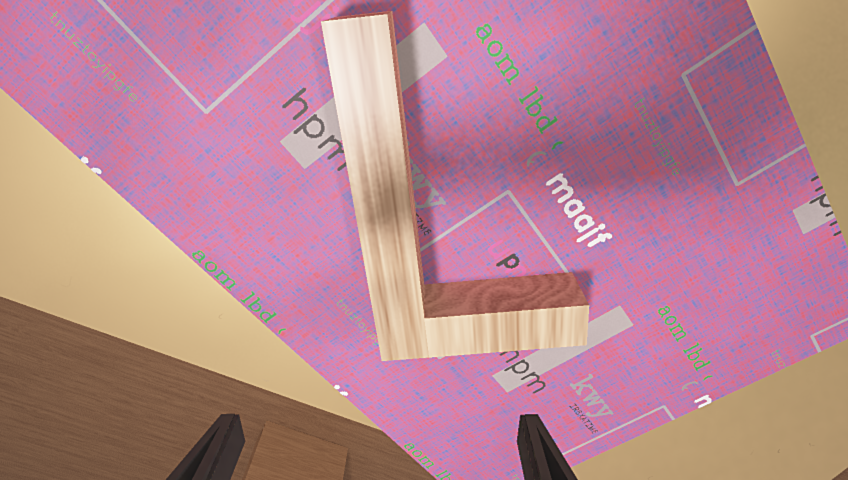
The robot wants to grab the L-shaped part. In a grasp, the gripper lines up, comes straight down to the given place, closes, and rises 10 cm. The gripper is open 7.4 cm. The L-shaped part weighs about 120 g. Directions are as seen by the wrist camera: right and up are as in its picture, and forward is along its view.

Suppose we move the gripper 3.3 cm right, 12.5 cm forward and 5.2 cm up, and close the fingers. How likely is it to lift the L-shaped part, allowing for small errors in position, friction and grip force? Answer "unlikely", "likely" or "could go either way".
unlikely
